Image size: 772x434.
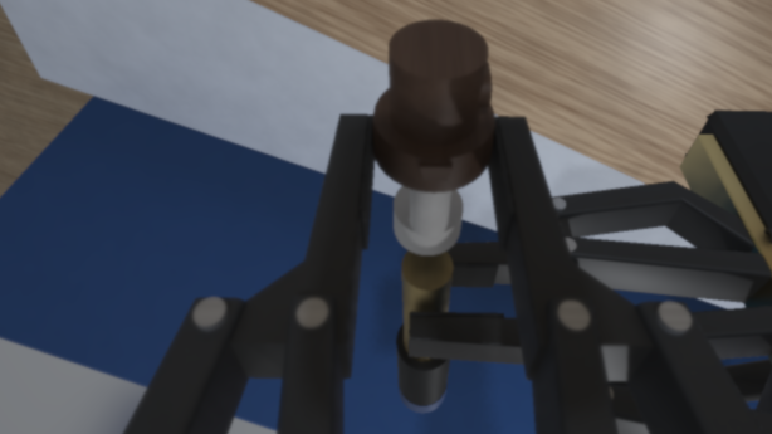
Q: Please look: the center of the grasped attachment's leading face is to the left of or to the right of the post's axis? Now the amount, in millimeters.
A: Left, 0.5 mm

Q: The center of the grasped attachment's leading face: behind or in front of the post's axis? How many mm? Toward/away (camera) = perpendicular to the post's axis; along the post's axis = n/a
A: Behind, 7.7 mm

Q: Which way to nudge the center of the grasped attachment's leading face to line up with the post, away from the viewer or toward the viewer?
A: Toward

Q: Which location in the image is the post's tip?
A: (427, 265)

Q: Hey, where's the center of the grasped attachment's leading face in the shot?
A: (426, 226)

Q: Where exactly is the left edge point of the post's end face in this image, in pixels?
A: (401, 264)

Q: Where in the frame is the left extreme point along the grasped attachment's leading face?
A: (393, 224)

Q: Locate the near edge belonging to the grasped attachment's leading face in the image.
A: (425, 256)

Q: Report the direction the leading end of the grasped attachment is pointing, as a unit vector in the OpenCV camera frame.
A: [-0.02, 0.72, 0.69]

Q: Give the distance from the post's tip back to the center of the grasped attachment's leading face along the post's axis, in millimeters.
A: 7.2 mm

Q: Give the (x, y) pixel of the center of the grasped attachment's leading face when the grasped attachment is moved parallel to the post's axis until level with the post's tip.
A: (426, 240)

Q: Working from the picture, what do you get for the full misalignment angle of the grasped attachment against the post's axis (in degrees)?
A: 1.4 degrees
